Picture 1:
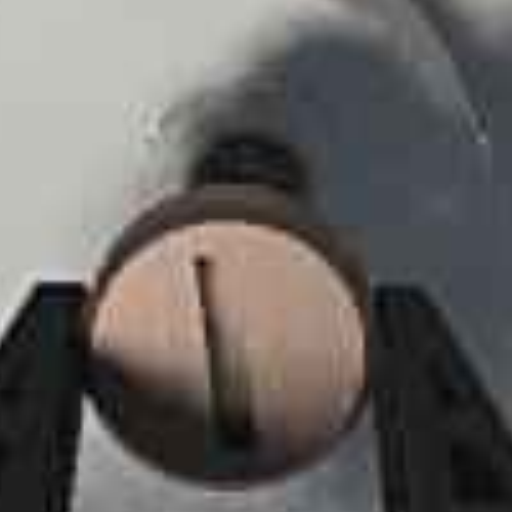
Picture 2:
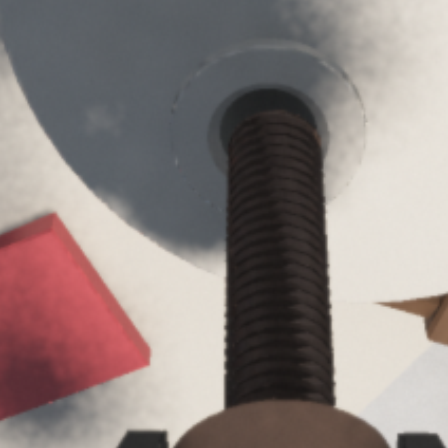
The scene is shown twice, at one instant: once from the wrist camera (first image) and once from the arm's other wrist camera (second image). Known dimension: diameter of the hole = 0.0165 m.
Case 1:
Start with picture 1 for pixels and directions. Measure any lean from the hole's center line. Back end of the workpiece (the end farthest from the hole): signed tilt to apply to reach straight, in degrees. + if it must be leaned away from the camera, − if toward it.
10°
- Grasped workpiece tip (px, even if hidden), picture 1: x=243, y=197
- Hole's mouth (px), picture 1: x=250, y=192
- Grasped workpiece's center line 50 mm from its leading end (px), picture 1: x=234, y=285
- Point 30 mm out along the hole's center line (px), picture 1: x=249, y=275
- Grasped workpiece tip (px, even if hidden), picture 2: x=274, y=146
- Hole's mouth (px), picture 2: x=268, y=139
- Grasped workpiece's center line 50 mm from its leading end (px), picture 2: x=279, y=379
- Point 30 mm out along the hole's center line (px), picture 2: x=267, y=242
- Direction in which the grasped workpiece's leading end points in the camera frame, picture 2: [-0.02, -0.81, 0.59]
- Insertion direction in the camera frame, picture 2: [-0.01, -0.69, 0.72]
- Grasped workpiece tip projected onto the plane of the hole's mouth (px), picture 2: x=274, y=139
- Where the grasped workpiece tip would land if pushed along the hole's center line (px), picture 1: x=243, y=192
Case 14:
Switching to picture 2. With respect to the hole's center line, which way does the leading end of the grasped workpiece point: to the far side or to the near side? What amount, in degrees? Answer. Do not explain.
Near side, 10°
